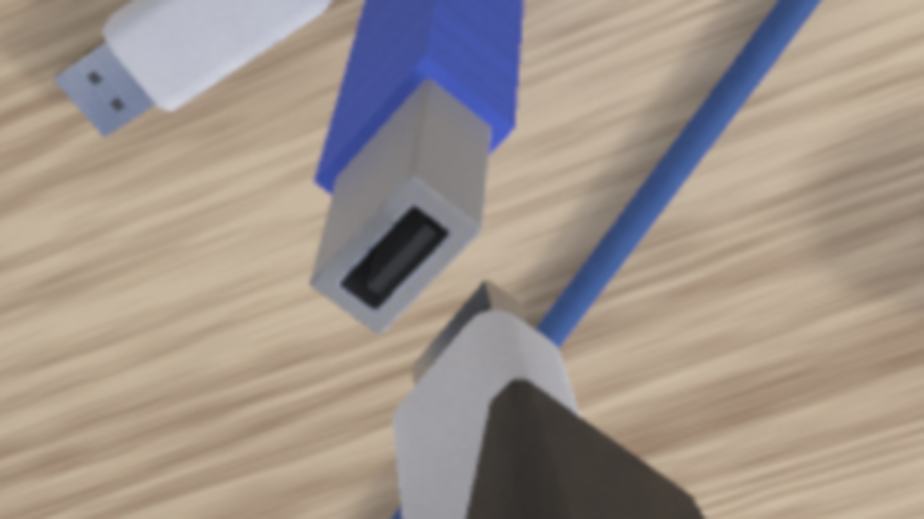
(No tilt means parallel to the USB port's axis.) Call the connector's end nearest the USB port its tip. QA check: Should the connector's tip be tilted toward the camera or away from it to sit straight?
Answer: The tip should be tilted 8.2° toward the camera.
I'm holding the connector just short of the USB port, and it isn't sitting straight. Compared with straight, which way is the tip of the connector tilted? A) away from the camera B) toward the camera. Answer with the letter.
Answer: A
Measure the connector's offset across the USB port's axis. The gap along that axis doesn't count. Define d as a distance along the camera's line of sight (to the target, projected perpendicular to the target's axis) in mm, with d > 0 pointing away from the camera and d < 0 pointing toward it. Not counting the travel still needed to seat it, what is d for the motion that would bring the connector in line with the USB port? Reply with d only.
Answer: -2.5
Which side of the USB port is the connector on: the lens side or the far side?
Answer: the far side
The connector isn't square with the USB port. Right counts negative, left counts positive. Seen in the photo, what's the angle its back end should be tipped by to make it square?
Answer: 7.1°
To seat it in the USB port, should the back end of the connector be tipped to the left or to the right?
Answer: left
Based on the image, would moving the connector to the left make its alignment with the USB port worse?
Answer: No
